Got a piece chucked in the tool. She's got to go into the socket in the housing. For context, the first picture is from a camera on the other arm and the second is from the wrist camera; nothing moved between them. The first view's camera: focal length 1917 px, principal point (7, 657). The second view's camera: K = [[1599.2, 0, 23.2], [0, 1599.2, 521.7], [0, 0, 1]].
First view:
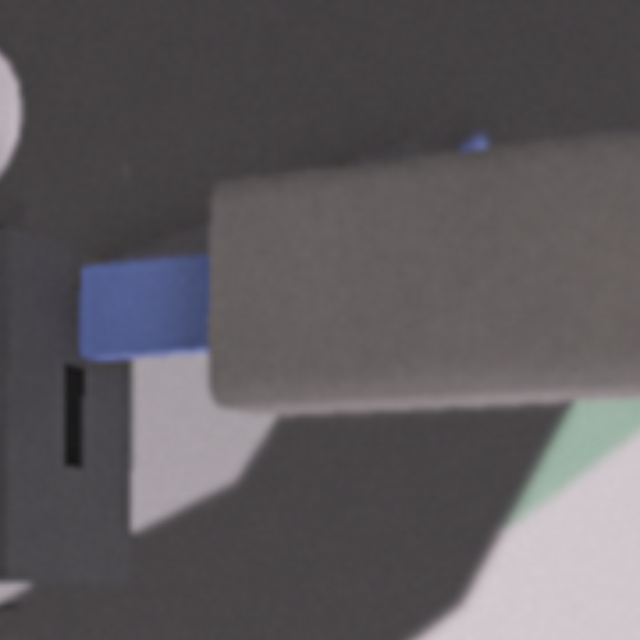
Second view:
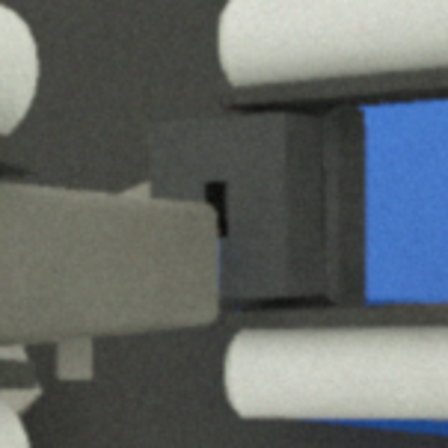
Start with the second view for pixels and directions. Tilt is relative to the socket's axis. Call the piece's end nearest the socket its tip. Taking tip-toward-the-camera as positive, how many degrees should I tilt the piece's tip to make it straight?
6.0 degrees

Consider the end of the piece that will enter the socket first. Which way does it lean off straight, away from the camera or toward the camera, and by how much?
Away from the camera, 6.0°

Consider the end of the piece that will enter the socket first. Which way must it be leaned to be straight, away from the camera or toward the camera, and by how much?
Toward the camera, 6.0°

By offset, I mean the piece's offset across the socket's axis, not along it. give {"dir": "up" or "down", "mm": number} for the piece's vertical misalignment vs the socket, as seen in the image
{"dir": "down", "mm": 6.2}

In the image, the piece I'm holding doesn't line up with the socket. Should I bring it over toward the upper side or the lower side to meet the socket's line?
upper

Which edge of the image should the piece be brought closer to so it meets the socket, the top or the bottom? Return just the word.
top
